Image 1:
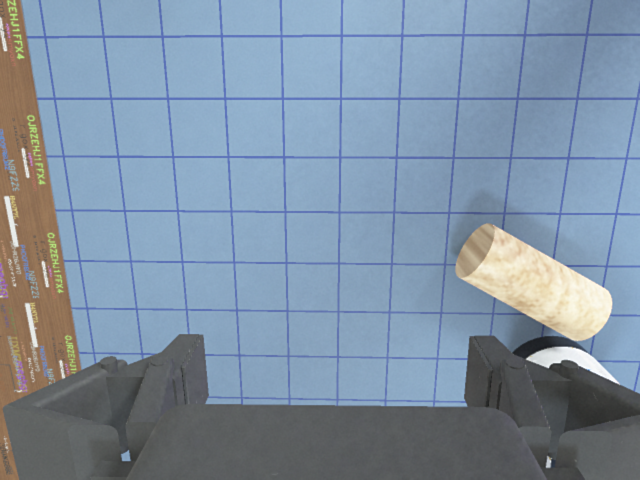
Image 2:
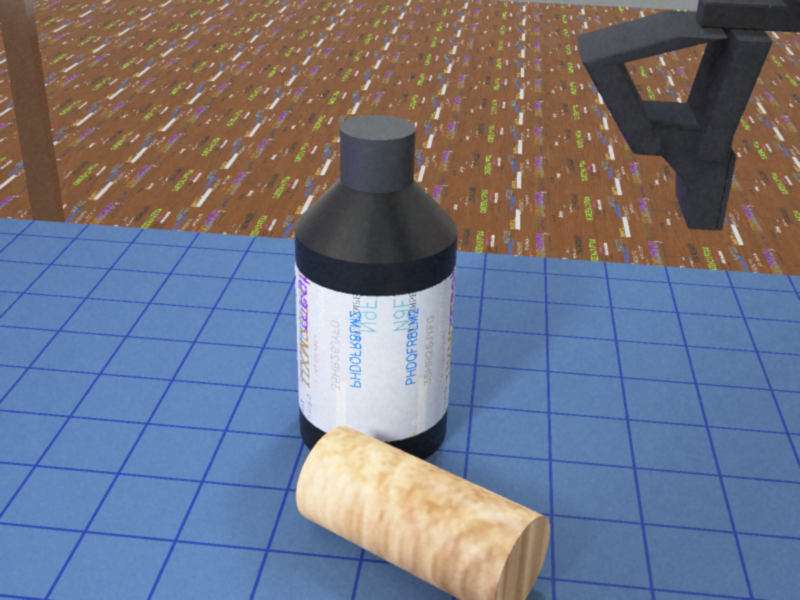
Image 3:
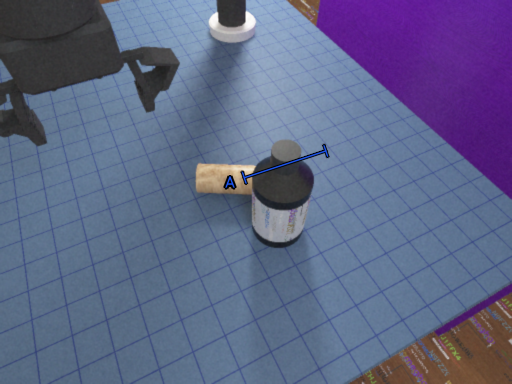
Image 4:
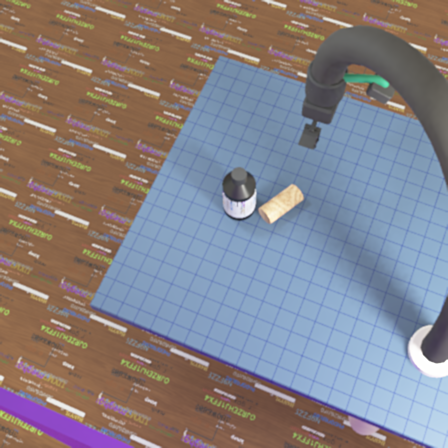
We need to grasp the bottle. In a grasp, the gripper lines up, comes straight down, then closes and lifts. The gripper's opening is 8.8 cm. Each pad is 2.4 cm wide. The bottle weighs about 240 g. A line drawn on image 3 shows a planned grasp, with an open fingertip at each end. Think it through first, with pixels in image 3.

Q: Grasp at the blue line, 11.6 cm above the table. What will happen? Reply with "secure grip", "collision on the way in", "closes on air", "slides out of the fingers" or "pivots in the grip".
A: Open fingertips: (244, 177) and (325, 150)
Way in: clear.
The fingers overlap it by 1.9 cm from their tips.
Width at the pads: 2.7 cm
Once gripped, the pads press on it head-on.
Weight: about 240 g
Center of mass: (280, 199), 0.2 cm horizontally from the middle of where it's gripped
The pads can hold that.
Answer: secure grip
